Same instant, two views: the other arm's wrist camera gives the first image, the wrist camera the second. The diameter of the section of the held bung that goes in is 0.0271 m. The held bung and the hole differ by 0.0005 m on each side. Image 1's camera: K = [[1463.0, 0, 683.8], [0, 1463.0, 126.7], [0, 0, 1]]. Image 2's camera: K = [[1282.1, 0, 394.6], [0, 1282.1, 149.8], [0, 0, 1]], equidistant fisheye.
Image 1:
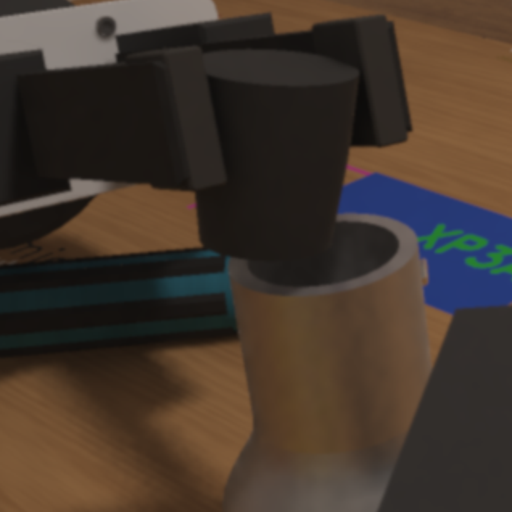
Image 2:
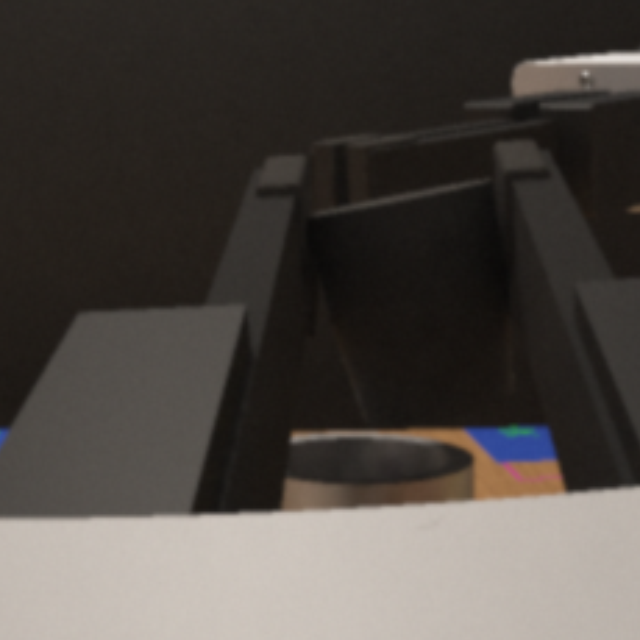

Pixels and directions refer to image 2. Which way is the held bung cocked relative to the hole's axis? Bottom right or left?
Right
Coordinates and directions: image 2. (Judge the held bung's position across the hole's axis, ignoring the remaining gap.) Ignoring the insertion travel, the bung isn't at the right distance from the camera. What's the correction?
Bring it closer to the camera.
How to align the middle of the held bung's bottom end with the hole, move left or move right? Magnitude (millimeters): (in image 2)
Left, 12.1 mm
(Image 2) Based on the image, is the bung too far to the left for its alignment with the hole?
No
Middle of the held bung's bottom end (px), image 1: [266, 239]
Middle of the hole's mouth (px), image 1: [324, 252]
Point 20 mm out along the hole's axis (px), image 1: [310, 154]
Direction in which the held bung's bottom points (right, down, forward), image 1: [-0.12, 0.97, 0.23]
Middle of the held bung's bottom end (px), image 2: [438, 404]
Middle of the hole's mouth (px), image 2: [358, 456]
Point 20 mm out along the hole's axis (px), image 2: [359, 325]
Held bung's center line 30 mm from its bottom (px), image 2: [400, 210]
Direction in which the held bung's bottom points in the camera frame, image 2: [0.19, 0.98, -0.01]
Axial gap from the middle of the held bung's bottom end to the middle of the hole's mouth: 7.7 mm
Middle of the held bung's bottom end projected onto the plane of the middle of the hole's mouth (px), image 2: [438, 453]
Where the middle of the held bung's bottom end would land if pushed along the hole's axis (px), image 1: [272, 278]
